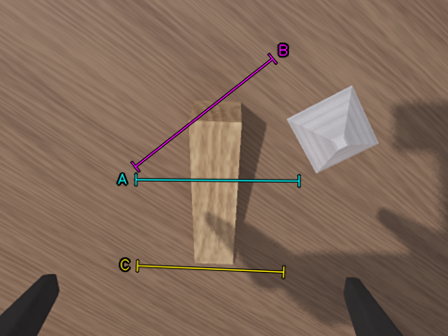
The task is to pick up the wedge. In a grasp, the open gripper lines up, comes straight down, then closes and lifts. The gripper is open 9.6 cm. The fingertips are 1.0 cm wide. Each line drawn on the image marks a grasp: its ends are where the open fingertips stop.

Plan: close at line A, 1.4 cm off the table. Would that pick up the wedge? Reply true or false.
true
